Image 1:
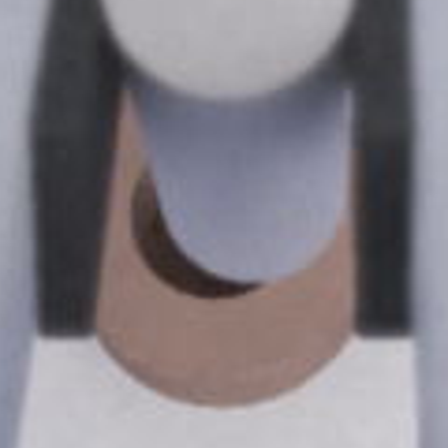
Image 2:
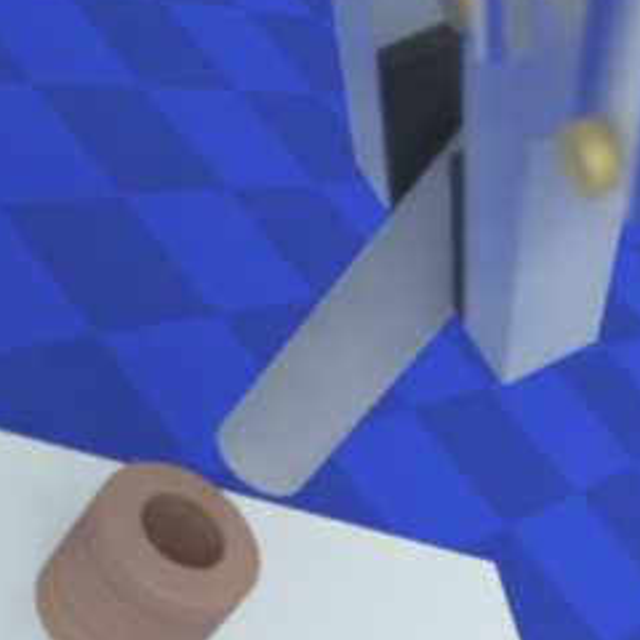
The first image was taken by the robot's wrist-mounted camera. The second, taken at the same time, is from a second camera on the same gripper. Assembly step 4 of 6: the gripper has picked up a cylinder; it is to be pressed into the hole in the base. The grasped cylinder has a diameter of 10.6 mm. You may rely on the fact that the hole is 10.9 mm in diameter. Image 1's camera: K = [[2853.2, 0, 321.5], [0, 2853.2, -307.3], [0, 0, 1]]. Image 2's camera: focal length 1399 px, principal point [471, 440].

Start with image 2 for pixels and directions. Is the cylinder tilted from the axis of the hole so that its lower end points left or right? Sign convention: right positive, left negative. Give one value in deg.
-1
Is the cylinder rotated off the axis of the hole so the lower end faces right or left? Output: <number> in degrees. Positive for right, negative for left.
-1
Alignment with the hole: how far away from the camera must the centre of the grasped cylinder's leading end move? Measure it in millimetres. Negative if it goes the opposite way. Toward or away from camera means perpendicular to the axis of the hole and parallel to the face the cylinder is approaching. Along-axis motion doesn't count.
+2.8
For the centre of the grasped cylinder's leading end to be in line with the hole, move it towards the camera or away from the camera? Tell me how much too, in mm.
2.8 mm away
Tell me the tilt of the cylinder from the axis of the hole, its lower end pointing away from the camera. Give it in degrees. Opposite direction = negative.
-1
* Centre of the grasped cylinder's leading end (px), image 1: [253, 188]
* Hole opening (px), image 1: [215, 212]
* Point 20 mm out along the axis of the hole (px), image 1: [203, 152]
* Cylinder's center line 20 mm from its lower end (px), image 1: [244, 112]
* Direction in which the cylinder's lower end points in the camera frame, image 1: [0.00, 0.36, 0.93]
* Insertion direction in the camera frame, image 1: [0.00, 0.34, 0.94]
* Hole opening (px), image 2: [183, 530]
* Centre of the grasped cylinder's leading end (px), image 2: [261, 456]
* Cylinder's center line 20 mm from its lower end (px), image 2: [367, 330]
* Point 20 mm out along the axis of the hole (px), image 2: [275, 418]
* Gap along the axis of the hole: 17.0 mm
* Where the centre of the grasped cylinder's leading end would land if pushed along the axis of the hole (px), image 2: [182, 551]
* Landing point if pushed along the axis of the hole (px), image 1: [259, 236]
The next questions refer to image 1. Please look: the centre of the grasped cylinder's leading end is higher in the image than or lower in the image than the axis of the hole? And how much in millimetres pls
1.5 mm lower
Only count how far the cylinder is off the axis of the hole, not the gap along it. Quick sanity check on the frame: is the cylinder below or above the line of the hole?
Below
